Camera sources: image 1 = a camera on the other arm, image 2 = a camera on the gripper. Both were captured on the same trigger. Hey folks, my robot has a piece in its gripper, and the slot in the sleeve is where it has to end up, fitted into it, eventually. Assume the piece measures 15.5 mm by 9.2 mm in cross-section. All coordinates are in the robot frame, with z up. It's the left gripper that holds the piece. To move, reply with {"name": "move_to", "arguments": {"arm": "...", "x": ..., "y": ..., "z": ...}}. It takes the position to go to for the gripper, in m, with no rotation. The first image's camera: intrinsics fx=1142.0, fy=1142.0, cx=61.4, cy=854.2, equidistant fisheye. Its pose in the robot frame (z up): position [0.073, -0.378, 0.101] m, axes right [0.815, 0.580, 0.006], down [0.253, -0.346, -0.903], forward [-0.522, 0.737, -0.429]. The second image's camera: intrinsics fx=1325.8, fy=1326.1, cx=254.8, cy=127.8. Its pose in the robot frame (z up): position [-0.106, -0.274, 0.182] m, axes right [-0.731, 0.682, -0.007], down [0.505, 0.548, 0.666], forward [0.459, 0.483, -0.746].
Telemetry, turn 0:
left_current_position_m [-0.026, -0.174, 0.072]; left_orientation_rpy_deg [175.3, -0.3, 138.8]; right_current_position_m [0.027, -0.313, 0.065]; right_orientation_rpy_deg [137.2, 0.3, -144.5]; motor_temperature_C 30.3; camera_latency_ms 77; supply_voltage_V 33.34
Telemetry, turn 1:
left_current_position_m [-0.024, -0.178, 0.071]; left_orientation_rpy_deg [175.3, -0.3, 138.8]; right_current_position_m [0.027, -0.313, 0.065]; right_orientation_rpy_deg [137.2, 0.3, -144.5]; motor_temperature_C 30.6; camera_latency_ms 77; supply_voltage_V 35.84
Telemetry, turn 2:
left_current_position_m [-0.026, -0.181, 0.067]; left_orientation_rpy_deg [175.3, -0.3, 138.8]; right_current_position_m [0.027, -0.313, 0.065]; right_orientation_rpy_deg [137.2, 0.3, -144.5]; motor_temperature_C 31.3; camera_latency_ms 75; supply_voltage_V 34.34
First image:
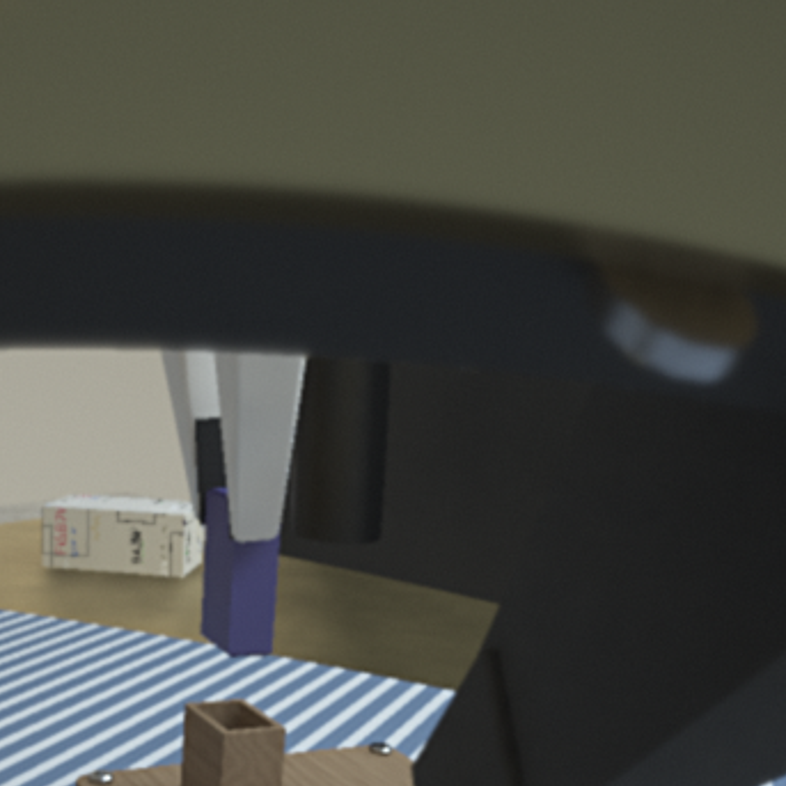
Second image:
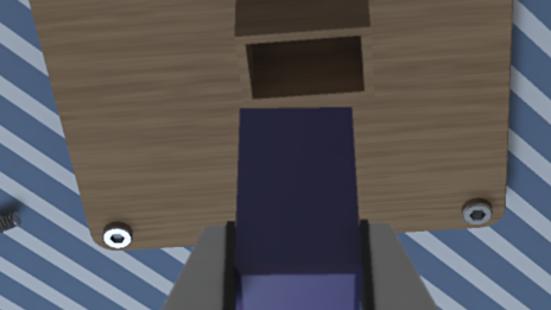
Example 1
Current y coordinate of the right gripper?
-0.313
